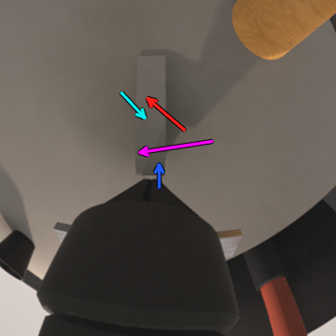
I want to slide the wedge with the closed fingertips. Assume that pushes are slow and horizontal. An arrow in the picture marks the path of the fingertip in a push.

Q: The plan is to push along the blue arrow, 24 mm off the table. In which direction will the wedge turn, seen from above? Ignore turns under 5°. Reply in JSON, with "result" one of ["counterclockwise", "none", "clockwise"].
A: {"result": "none"}
